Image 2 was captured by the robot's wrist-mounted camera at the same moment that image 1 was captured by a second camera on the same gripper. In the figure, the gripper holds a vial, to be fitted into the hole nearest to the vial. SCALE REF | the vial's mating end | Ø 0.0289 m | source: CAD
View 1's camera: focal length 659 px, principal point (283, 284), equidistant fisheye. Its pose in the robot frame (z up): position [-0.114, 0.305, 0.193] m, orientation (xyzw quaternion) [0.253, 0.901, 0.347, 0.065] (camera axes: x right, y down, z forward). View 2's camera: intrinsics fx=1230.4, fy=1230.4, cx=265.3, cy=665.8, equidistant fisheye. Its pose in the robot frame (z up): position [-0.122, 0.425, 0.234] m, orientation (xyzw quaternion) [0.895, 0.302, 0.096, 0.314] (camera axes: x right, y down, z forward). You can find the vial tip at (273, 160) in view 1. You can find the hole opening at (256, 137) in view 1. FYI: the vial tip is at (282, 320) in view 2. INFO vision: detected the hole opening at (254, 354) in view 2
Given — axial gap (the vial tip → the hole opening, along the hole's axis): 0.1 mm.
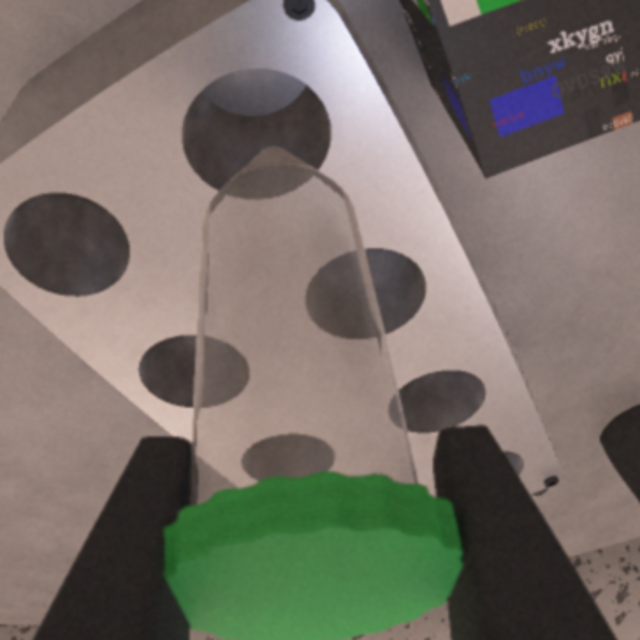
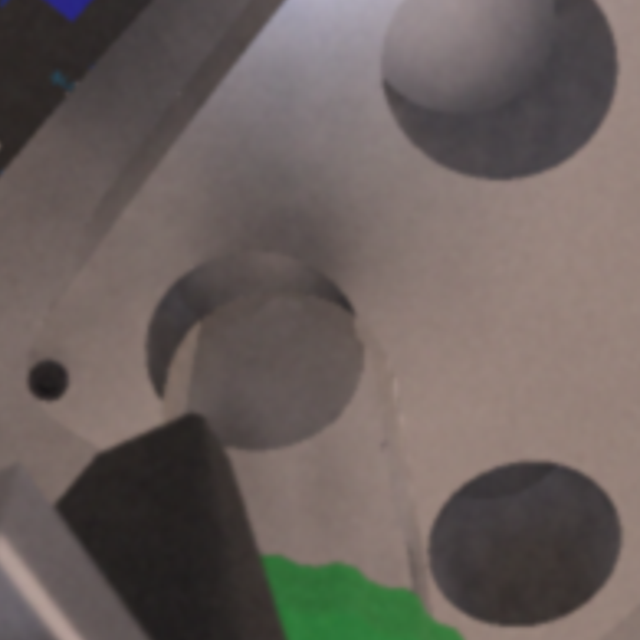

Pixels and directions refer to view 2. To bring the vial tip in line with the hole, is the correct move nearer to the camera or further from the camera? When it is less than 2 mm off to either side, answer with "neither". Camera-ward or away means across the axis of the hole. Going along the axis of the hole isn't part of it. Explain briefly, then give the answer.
View 2: leading end at (282, 320), hole at (254, 354)
View 1: leading end at (273, 160), hole at (256, 137)
Let g be the gap along the axis, d the offset away from view 2's camera, and s the offset to the right in view 2
s ≈ 3.8 mm
In view 2 it looks -5.2 mm out along the axis: 0.4 g + 0.91 d - 0.02 s = -5.2
In view 1 it looks 5.3 mm out along the axis: 0.48 g - 0.39 d + 0.79 s = 5.3
Solving: g = 0.2 mm, d = -5.7 mm
Final answer: Further

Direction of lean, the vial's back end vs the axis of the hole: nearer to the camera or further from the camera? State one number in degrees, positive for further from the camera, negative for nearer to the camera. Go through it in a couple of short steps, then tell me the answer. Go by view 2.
If it were straight, the vial would be seen about 22° from end-on
It's seen about 22° from end-on
Its back end leans 22 - 22 = 0°
Final answer: 0

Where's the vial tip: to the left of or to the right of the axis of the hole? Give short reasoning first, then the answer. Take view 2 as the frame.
Leading end at (282, 320), hole at (254, 354)
Gap along the axis ≈ 0.1 mm
Pushed straight in, it lands at (282, 320)
Its miss has a component of 26.1 px to the right
Scale that way ≈ 6.89 px/mm
Offset = 26.1 / 6.89 = 3.8 mm
Final answer: Right
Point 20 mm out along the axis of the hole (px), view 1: (259, 187)
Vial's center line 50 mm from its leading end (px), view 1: (288, 320)
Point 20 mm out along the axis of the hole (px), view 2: (250, 415)
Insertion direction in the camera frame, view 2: [0.02, -0.62, 0.78]
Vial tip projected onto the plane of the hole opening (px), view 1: (273, 160)

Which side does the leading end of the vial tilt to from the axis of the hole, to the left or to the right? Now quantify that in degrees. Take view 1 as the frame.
0°
